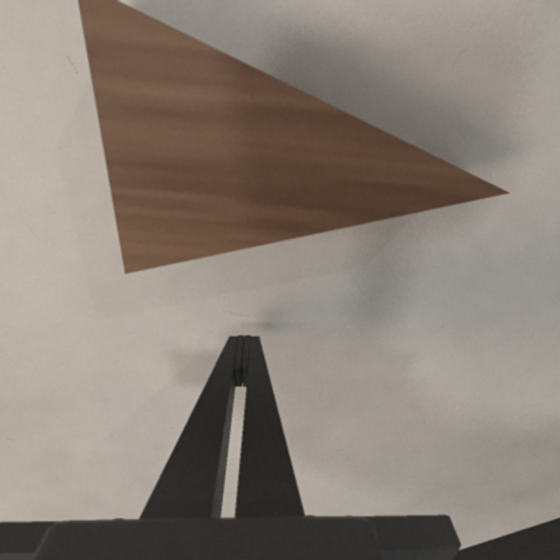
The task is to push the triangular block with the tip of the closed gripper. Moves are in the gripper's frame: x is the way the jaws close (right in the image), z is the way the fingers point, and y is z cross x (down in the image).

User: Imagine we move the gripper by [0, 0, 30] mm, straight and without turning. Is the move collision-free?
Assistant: No.
